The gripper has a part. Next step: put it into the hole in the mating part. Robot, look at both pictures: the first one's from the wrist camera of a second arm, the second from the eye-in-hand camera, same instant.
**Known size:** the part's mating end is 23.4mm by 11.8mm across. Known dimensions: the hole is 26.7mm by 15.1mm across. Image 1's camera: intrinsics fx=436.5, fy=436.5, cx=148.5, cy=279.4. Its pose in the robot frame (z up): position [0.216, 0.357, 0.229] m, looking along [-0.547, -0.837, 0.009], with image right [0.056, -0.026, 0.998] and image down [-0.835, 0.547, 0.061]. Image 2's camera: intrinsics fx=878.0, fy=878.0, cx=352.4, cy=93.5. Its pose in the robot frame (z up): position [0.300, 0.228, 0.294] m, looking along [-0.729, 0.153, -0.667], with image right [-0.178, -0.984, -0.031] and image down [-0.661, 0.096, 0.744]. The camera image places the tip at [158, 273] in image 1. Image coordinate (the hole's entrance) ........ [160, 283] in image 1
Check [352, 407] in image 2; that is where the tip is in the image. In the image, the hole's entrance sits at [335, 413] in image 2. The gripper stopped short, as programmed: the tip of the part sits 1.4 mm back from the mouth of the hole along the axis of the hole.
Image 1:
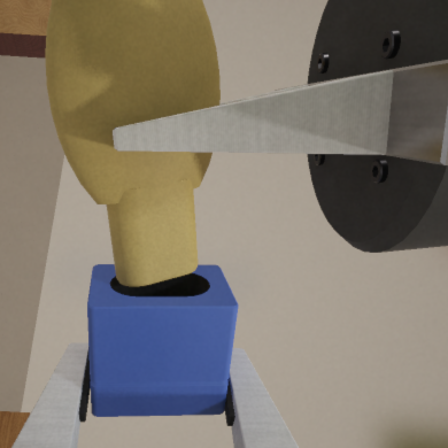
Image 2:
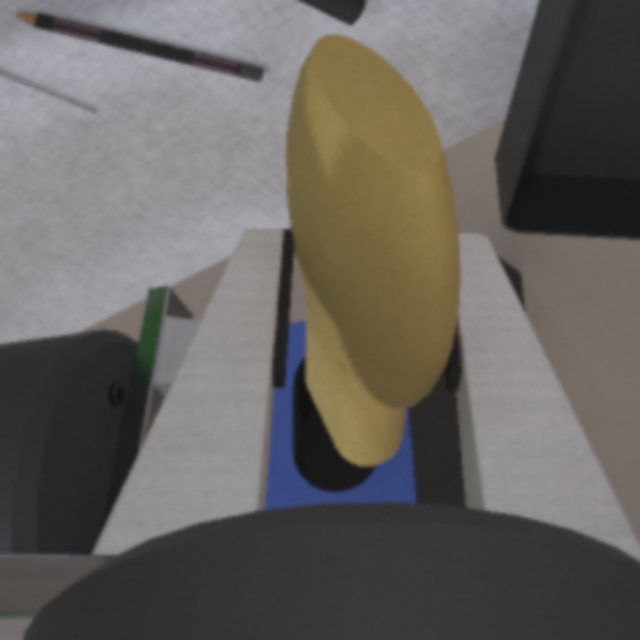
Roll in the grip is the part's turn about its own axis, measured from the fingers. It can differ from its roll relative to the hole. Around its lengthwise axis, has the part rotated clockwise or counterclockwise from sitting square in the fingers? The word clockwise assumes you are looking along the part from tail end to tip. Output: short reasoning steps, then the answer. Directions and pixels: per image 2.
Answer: Across its tip, its midline runs from [323, 419] to [381, 395]
Square in the fingers, that would run from [320, 406] to [384, 408]
So it's rolled about 25° counterclockwise
=> Counterclockwise
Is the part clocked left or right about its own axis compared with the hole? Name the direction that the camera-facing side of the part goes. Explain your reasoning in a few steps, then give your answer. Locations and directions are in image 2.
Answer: Across its tip, its midline runs from [323, 419] to [381, 395]
Matched to the hole, that would run from [320, 407] to [384, 406]
So it's rolled about 23° right
=> Right
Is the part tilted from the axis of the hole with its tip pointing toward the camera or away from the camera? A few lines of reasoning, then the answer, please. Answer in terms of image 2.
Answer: Tip at [352, 407]
50 mm back along its center line: [365, 208]
If it were straight, that would be at [332, 244]
The difference has a component of 33.9 px away from the camera
At about 6.08 px/mm, that's 33.9 / 6.08 = 5.6 mm
Its tail end leans asin(5.6 / 50) = 6° that way, so its tip points toward the camera
=> Toward
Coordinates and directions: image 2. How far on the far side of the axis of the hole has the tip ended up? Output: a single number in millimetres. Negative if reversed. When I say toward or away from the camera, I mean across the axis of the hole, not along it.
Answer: 0.0
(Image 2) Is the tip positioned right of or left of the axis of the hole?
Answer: Right
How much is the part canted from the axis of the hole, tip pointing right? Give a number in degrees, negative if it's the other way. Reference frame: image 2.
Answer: -6
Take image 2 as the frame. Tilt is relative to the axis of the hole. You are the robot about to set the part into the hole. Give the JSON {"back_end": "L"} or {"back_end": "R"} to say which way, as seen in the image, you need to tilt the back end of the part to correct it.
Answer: {"back_end": "L"}
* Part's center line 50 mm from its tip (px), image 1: [138, 71]
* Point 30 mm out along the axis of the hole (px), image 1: [165, 170]
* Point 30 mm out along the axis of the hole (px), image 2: [321, 328]
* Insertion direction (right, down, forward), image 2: [0.05, 0.69, 0.72]
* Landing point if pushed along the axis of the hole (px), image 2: [353, 410]
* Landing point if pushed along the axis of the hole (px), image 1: [158, 278]
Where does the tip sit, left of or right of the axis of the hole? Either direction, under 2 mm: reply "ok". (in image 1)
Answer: ok
